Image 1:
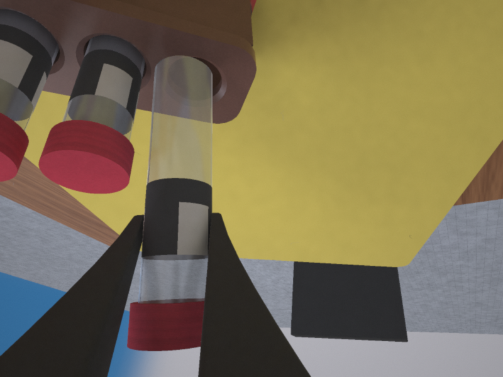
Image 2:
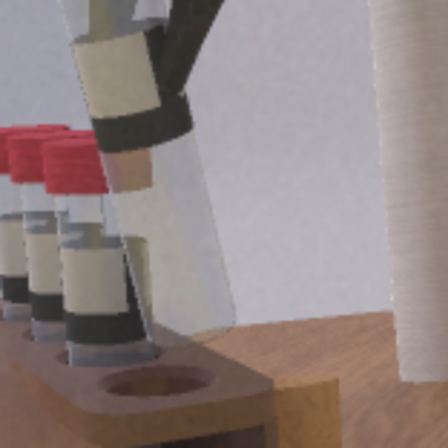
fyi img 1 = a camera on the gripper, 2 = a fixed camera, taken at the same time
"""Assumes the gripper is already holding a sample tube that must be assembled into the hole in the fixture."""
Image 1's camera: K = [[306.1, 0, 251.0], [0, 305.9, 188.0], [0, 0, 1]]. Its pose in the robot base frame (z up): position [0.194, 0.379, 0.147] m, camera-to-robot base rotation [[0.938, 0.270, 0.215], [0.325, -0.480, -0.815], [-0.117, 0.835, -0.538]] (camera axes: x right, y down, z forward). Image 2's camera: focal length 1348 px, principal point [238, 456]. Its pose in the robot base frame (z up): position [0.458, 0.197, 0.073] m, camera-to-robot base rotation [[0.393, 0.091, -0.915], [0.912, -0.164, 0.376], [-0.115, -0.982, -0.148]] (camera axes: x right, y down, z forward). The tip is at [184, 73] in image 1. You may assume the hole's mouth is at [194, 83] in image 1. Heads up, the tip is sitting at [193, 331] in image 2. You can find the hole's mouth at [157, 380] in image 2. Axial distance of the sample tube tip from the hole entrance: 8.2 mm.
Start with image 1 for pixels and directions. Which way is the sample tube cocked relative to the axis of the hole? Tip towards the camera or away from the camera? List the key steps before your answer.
If it were straight, the sample tube would be seen about 40° from end-on
It's seen about 53° from end-on
Its back end leans 53 - 40 = 13° away from the camera, so its tip points towards the camera
Answer: towards

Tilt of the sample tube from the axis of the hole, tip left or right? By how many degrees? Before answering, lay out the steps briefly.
Tip at [184, 73]
50 mm back along its center line: [179, 211]
If it were straight, that would be at [172, 197]
The difference has a component of 7.3 px right
At about 3.54 px/mm, that's 7.3 / 3.54 = 2.1 mm
Its back end leans asin(2.1 / 50) = 2° that way, so its tip points left
Answer: 2° left

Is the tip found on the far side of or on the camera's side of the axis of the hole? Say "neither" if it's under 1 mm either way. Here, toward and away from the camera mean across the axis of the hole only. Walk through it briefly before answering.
Image 1: tip at [184, 73], hole at [194, 83]
Image 2: tip at [193, 331], hole at [157, 380]
Let g be the gap along the axis, d the offset away from image 1's camera, and s the offset to the right in image 1
s ≈ -4.1 mm
In image 1 it looks -3.0 mm out along the axis: 0.67 g + 0.74 d + 0.02 s = -3.0
In image 2 it looks 10.1 mm out along the axis: 0.97 g - 0.1 d - 0.22 s = 10.1
Solving: g = 8.3 mm, d = -11.5 mm
Answer: camera's side
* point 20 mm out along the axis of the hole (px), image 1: [192, 121]
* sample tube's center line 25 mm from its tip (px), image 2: [166, 220]
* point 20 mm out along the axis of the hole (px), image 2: [151, 286]
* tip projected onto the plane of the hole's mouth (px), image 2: [195, 368]
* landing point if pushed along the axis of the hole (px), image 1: [185, 58]
